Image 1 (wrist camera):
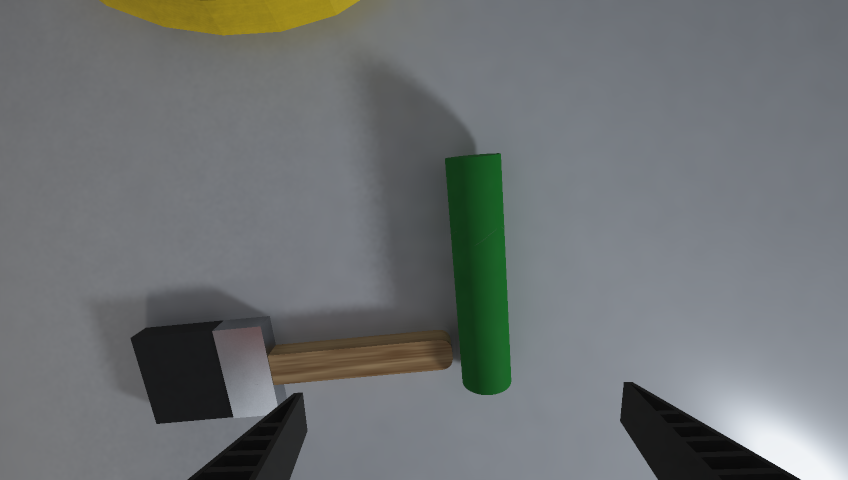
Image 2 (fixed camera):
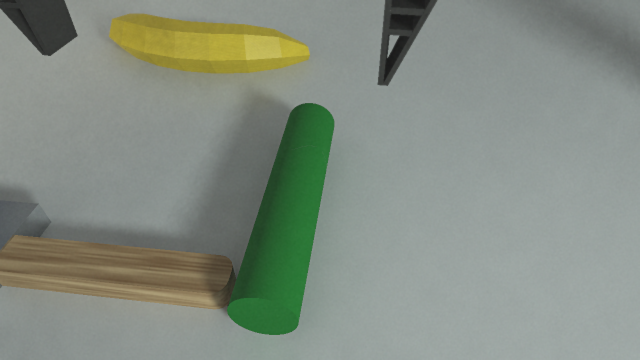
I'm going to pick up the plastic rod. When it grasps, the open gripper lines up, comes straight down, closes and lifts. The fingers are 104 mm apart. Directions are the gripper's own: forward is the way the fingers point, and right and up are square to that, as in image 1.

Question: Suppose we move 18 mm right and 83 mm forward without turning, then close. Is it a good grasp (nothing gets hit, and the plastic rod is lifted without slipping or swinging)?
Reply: Yes.
